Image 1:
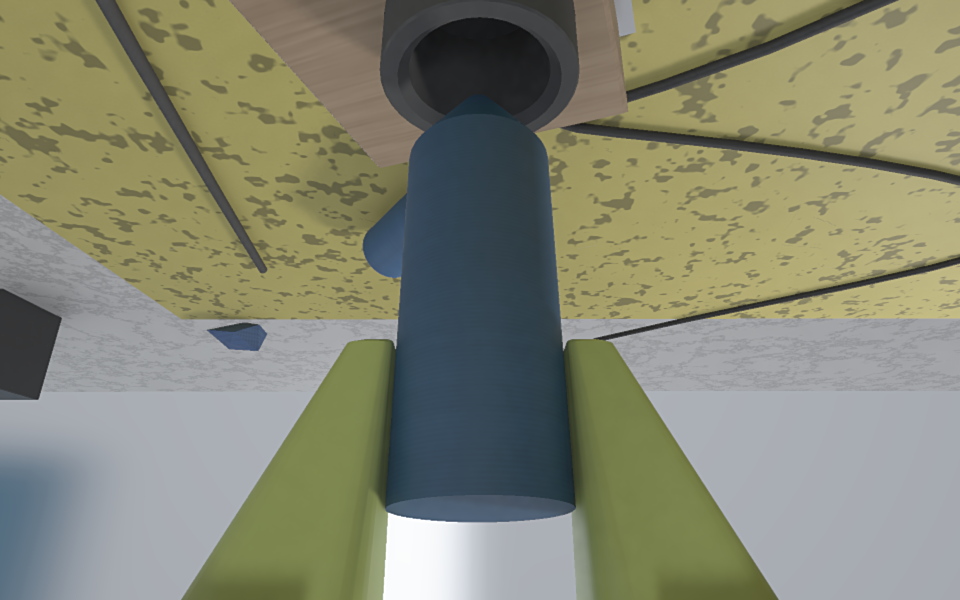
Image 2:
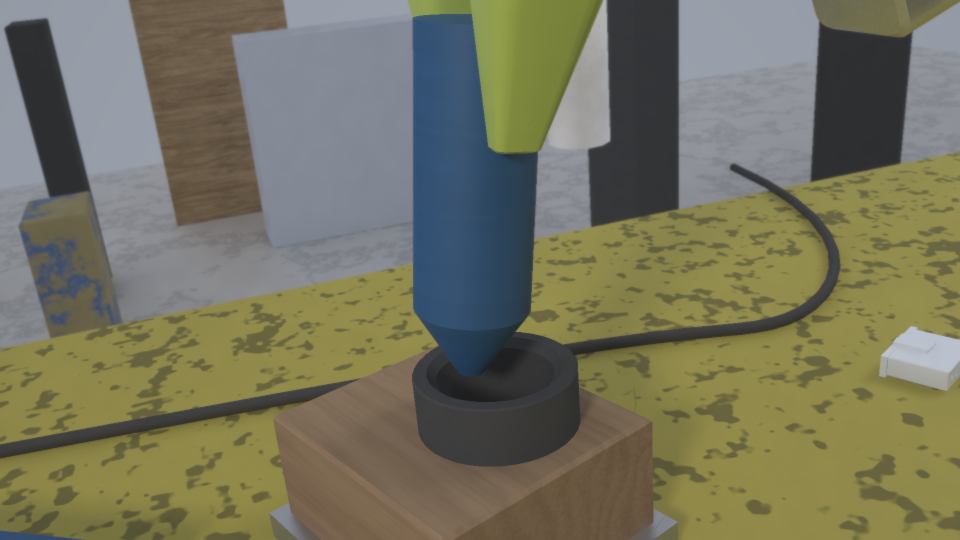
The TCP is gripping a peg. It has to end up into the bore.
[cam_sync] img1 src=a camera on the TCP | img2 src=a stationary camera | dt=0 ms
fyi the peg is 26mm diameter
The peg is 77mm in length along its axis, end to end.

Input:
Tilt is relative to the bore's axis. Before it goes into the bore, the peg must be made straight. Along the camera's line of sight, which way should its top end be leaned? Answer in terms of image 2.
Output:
Toward the camera
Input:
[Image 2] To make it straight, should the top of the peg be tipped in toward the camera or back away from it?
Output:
It should be tipped 2 degrees in toward the camera.
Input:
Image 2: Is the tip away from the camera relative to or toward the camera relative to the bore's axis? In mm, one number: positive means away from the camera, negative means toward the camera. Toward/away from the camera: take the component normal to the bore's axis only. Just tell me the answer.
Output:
-1
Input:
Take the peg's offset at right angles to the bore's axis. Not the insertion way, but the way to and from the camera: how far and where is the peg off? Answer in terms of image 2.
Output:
1 mm too close to the camera
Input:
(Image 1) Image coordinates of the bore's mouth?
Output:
(479, 83)
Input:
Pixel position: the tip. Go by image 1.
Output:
(478, 106)
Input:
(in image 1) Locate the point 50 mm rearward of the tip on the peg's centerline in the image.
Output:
(479, 332)
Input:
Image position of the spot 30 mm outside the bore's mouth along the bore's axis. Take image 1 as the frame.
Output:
(479, 221)
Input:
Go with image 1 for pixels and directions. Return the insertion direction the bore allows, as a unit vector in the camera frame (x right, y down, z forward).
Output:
[0.00, -0.93, 0.37]
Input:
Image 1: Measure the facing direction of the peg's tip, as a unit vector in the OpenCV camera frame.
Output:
[0.00, -0.88, 0.47]
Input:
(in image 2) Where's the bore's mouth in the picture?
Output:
(494, 367)
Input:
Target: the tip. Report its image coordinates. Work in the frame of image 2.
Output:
(470, 370)
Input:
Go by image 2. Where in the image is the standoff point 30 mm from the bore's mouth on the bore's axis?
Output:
(484, 244)
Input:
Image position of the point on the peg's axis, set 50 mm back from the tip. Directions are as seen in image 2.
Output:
(475, 153)
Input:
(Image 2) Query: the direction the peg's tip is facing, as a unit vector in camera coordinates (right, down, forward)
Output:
[-0.02, 0.94, 0.34]
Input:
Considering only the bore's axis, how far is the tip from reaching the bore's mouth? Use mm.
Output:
0 mm
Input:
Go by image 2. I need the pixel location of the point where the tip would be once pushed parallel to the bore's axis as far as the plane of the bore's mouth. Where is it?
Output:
(470, 372)
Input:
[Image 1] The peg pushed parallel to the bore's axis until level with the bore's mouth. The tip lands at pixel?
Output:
(478, 104)
